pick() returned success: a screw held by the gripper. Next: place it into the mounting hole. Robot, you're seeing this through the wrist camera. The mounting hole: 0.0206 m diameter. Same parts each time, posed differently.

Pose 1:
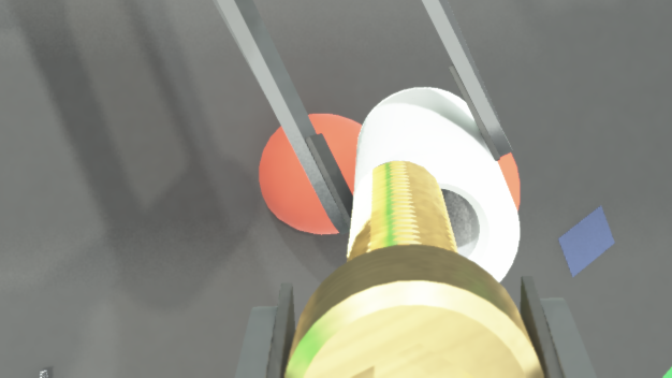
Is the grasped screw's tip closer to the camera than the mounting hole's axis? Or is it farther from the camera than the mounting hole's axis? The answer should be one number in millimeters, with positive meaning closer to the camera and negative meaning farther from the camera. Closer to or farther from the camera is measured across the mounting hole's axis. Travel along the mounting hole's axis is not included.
10.3
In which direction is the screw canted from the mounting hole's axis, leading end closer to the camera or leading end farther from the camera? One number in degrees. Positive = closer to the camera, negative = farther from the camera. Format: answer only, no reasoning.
-7
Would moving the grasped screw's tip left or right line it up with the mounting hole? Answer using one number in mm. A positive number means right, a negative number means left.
7.4
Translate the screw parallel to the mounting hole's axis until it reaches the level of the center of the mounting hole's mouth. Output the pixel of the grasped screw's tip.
(398, 195)

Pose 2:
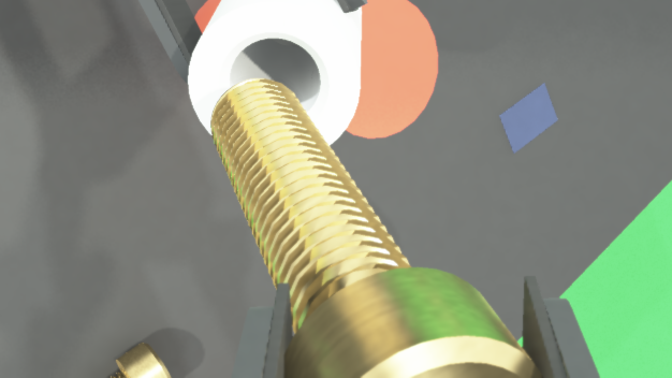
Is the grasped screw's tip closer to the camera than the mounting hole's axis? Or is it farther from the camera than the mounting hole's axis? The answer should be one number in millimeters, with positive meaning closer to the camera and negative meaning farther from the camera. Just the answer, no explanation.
-3.4
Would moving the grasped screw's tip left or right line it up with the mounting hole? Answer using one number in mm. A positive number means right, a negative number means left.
1.9
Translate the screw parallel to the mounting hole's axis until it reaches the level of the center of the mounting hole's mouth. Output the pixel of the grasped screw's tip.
(262, 96)

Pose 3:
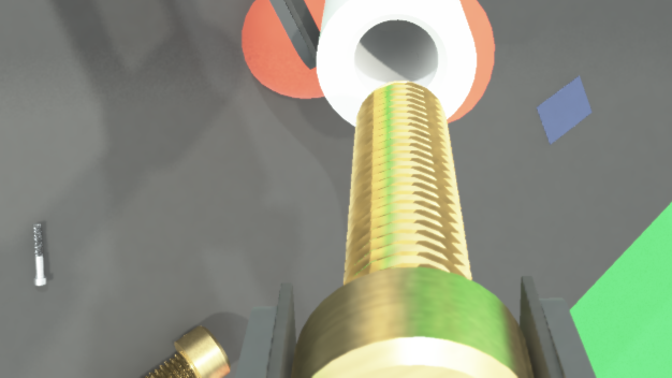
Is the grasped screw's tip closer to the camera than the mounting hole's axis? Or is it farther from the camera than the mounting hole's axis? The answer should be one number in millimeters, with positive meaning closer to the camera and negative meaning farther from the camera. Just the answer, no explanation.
-4.6
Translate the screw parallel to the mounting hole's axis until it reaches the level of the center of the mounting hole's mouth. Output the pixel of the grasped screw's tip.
(397, 81)

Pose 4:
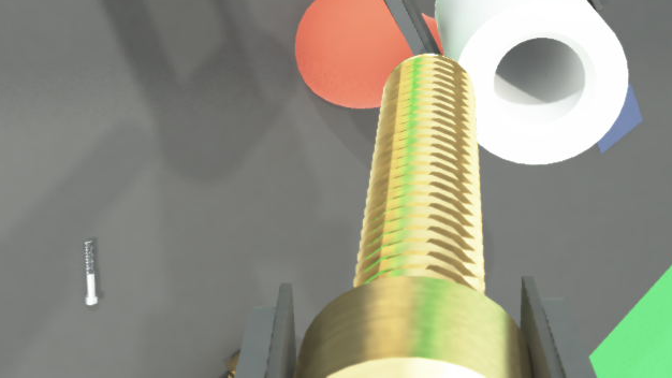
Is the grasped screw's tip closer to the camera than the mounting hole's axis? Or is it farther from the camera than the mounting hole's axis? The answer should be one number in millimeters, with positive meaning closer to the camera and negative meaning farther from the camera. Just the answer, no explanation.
8.7
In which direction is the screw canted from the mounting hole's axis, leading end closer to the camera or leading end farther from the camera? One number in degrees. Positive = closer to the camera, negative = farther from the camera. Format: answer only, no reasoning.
3
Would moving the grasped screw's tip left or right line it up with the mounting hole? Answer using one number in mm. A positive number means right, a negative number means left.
23.4
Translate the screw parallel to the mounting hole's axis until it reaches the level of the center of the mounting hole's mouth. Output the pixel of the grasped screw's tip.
(427, 84)

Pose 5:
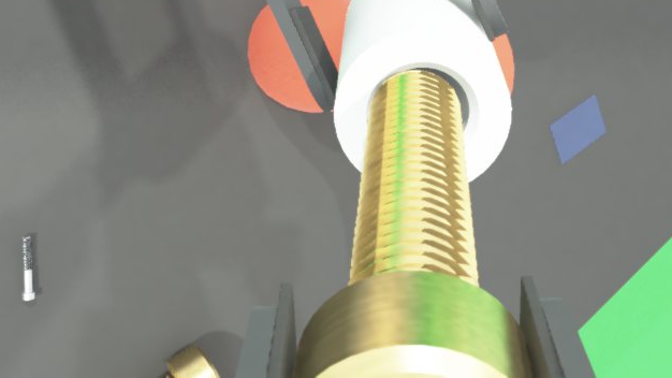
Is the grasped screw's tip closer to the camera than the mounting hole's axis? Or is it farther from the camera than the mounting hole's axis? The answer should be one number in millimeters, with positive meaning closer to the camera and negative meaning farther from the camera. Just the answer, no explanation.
1.5
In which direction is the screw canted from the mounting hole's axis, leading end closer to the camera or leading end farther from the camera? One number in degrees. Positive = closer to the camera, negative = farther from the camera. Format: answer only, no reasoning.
1
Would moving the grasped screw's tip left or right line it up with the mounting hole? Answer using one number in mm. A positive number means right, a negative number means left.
1.5
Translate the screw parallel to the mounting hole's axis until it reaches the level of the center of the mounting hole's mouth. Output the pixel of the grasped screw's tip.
(415, 109)

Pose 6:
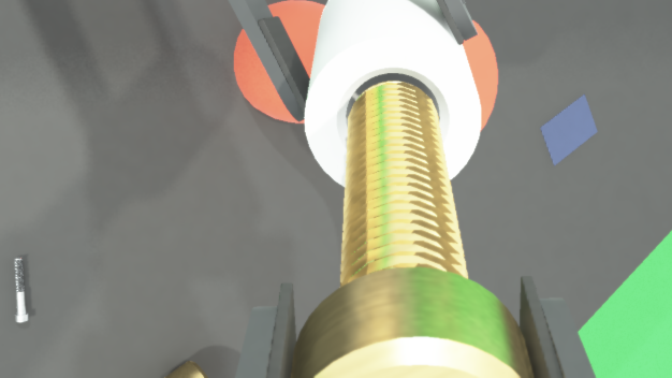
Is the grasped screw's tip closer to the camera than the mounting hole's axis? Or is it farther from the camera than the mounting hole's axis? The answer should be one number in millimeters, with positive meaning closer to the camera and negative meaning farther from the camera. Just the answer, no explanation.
0.0
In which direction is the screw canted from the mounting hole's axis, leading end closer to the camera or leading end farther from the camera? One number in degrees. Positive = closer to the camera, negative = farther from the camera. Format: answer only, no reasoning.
0
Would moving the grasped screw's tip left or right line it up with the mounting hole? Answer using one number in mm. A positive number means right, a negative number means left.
0.0
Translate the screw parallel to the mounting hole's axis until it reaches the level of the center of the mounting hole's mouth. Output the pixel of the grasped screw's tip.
(393, 120)

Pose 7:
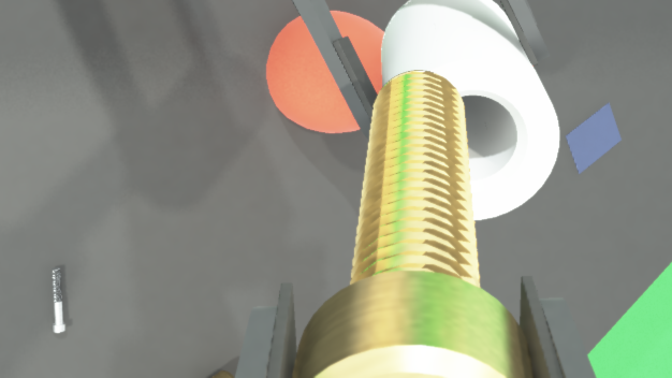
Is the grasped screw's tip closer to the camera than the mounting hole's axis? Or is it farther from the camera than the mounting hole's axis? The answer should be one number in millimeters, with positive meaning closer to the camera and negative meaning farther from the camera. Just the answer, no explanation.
10.1
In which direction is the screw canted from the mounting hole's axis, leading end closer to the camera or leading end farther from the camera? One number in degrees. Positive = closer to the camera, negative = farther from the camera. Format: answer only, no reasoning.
1
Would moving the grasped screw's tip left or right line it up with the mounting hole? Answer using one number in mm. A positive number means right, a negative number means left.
9.9
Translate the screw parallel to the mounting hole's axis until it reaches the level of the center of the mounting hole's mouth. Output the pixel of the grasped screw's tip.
(418, 109)

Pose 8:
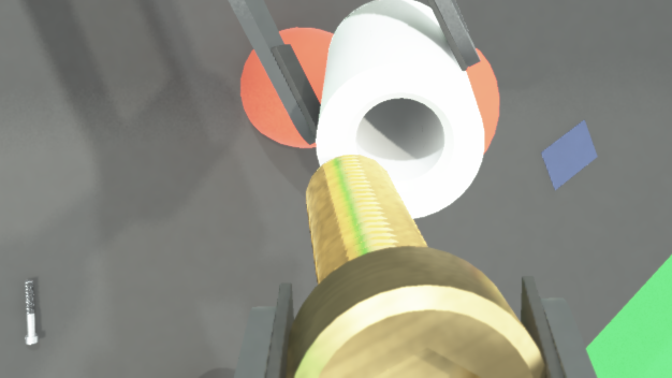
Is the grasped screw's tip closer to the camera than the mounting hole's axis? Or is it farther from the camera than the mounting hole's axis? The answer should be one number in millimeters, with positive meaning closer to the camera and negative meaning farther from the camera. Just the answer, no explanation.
-8.0
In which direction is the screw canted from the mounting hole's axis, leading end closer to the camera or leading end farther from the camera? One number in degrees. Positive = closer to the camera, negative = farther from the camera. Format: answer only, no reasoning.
-11
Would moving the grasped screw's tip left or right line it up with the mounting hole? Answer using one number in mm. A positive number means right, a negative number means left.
11.5
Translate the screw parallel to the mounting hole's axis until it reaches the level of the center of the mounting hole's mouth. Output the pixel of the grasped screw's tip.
(350, 176)
